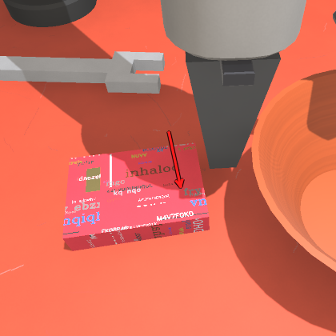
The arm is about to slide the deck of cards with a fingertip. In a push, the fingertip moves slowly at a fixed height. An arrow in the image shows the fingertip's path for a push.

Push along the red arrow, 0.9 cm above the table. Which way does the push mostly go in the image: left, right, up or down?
down

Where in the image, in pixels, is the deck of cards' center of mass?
[137, 193]

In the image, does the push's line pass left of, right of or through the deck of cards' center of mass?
Right of it

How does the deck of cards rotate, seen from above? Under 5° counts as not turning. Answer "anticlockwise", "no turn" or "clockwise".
clockwise
